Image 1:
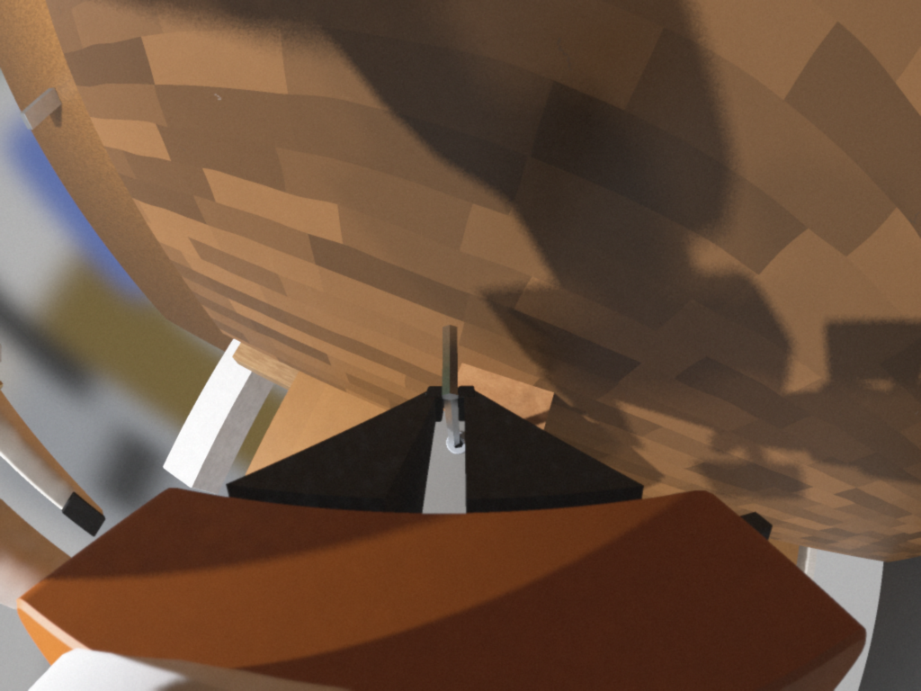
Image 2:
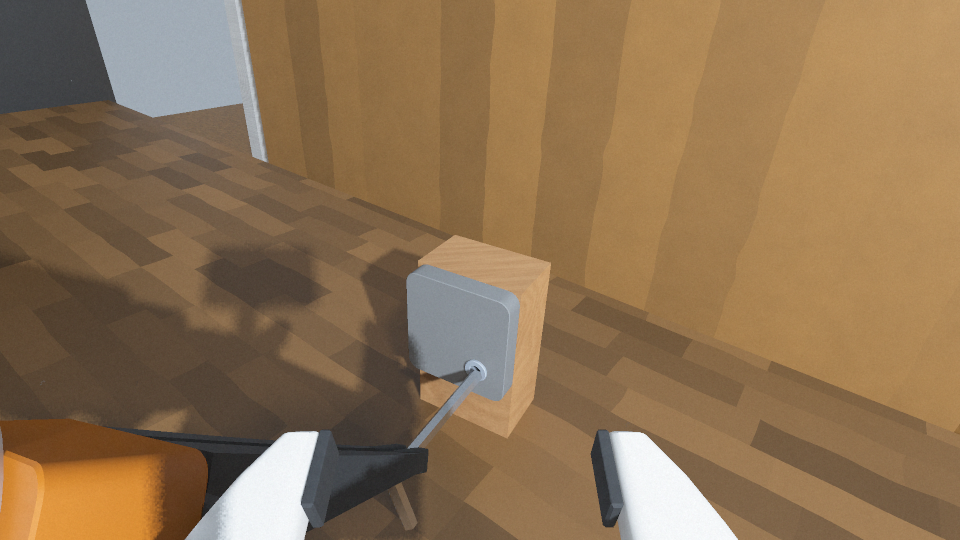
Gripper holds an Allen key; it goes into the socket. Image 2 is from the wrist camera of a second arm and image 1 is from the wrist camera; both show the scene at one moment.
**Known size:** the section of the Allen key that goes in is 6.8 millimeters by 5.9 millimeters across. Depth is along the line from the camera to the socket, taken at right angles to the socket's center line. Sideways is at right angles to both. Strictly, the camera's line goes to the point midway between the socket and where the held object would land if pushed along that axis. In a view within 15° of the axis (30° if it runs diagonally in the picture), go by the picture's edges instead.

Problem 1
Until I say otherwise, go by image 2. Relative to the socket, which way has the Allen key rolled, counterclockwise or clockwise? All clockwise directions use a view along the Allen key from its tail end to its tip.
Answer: Counterclockwise
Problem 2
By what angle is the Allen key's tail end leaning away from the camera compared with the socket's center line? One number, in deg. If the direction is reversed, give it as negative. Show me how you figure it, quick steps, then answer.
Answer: If it were straight, the Allen key would be seen about 48° from end-on
It's seen about 48° from end-on
Its tail end leans 48 - 48 = 0°
Answer: 0
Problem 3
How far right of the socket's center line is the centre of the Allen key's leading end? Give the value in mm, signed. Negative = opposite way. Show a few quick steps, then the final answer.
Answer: Tip at x=477, y=374, socket at x=474, y=371
Gap along the axis ≈ 1.5 mm
Pushed straight in, it lands at x=478, y=372
Its miss has a component of 3.6 px right
Scale that way ≈ 1.9 px/mm
Offset = 3.6 / 1.9 = 1.9 mm
Answer: 1.9
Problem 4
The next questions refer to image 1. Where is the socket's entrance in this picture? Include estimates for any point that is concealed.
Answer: x=458, y=442
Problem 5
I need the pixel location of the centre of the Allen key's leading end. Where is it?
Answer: x=454, y=440
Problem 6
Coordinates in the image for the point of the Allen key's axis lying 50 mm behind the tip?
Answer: x=451, y=410
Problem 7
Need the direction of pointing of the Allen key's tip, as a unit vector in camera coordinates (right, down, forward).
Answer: [0.01, 0.48, 0.87]
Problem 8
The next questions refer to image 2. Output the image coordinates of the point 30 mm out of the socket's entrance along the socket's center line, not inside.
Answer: x=444, y=406
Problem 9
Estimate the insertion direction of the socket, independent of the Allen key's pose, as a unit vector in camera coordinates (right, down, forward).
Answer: [0.49, -0.42, 0.77]
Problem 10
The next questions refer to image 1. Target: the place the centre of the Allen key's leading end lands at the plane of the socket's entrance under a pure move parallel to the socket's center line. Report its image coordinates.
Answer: x=454, y=441
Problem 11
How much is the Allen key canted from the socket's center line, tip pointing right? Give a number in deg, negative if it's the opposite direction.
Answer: 1
